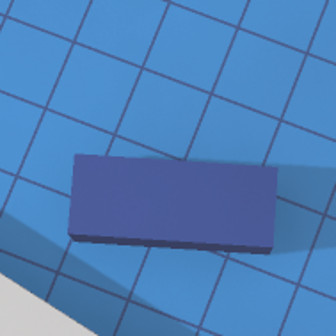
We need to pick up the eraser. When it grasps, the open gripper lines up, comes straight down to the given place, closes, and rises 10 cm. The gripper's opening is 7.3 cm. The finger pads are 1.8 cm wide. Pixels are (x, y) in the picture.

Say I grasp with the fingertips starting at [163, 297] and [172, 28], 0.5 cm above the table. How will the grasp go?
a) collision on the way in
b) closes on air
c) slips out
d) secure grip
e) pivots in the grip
d
